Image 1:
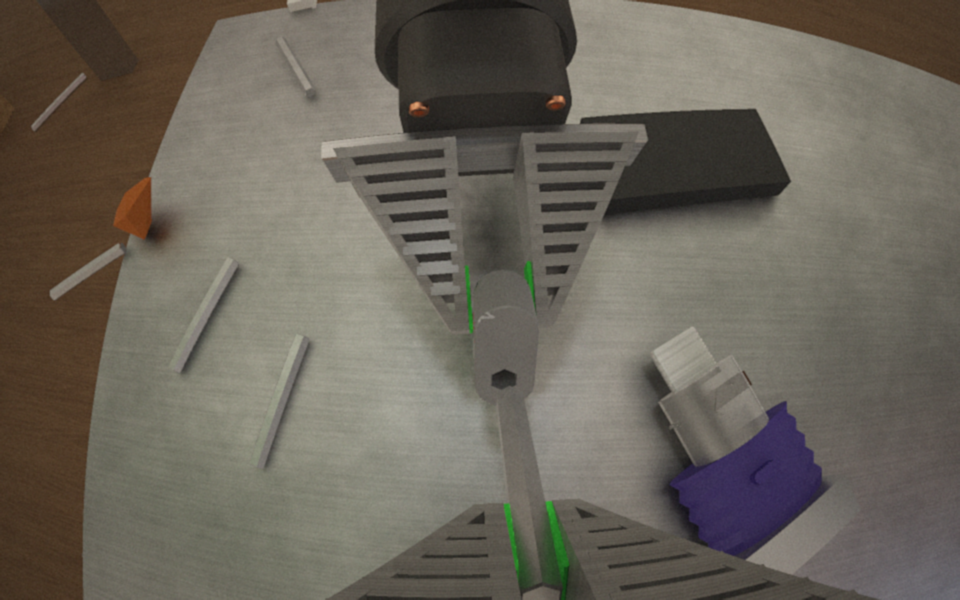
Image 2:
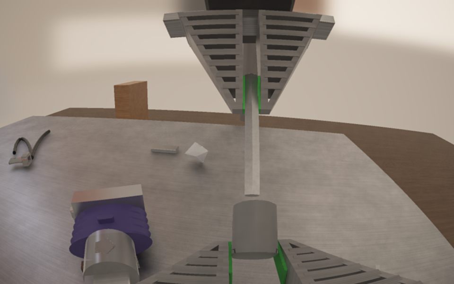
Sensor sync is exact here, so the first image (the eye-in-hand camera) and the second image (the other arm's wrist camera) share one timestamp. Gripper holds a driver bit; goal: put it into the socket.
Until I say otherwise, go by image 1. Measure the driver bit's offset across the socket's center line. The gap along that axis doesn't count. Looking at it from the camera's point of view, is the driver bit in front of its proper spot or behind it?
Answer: front
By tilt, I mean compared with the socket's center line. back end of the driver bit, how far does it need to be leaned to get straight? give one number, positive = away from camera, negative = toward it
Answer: +13.2°
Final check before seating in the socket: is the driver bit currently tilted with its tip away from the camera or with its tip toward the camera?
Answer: It is tilted with its tip 13.2° away from the camera.
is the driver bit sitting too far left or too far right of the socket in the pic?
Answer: too far right
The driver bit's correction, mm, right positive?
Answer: -0.7 mm
